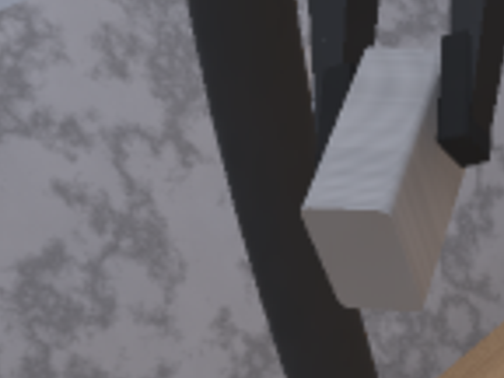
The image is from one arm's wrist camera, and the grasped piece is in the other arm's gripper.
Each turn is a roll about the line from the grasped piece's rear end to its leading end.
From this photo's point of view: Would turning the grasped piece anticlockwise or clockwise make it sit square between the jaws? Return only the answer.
anticlockwise
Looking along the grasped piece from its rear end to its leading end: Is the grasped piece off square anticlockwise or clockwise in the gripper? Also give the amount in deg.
18 deg anticlockwise
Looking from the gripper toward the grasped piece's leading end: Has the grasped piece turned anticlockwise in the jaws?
yes
